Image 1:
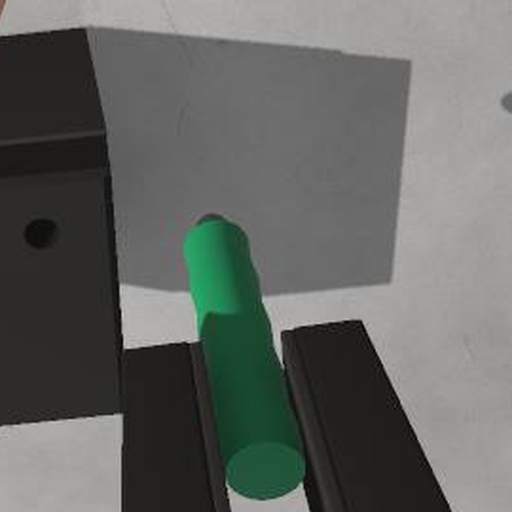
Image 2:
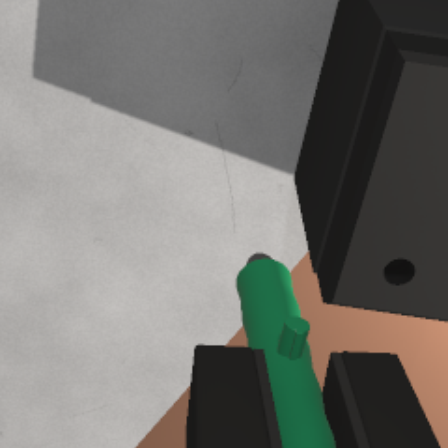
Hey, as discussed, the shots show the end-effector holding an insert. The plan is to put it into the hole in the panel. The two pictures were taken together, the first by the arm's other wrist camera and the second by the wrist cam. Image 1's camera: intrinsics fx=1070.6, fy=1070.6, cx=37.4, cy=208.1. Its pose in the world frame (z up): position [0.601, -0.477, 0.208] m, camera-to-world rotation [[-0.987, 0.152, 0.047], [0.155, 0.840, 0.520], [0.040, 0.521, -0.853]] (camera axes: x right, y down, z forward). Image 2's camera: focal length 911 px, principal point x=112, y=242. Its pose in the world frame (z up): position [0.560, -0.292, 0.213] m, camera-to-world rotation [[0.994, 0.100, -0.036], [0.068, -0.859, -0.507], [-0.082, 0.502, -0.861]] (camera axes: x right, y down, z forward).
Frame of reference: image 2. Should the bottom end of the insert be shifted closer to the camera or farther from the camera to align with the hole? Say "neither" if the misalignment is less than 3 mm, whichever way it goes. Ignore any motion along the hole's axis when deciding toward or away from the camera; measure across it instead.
Farther
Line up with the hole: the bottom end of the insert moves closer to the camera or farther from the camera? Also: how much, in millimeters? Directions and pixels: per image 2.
Farther, 11.0 mm
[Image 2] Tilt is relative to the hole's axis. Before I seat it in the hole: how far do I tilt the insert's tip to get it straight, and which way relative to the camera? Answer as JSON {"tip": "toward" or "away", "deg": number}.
{"tip": "away", "deg": 2}
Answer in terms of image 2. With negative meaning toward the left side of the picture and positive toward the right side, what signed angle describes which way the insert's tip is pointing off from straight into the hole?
-3°
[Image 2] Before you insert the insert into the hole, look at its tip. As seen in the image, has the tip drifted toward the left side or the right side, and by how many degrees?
The left side, 3 degrees
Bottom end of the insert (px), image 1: x=211, y=223
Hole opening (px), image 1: x=42, y=234
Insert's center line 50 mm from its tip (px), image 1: x=259, y=442
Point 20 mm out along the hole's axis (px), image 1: x=47, y=307
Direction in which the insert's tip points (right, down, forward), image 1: [0.02, -0.52, 0.85]
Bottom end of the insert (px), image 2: x=259, y=261
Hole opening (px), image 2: x=399, y=272
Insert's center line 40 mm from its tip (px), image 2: x=289, y=402
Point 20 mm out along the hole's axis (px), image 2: x=421, y=333
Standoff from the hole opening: 3.0 mm
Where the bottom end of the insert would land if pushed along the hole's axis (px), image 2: x=258, y=253
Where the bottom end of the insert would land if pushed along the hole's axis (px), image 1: x=207, y=213
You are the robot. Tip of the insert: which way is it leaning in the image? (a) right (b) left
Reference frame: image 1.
a
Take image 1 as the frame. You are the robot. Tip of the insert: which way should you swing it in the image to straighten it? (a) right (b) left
b
